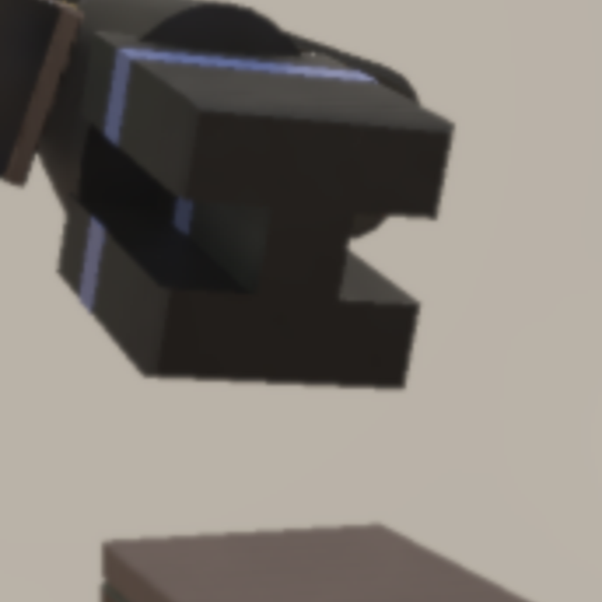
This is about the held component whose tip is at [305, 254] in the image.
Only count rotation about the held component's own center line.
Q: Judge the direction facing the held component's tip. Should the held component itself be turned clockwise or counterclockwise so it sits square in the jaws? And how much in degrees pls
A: 12 degrees clockwise
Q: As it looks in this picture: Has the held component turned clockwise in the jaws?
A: No
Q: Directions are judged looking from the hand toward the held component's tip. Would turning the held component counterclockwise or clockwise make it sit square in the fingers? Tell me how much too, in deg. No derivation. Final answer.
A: 12 degrees counterclockwise
